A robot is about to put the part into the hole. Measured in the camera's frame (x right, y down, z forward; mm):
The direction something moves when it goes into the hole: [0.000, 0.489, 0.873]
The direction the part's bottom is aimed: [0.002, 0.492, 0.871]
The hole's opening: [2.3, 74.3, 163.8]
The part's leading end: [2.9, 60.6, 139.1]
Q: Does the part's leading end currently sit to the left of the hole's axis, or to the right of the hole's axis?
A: right
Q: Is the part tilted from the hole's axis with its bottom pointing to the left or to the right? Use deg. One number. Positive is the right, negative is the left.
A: 0
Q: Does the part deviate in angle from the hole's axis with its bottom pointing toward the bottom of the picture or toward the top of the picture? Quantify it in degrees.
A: 0°
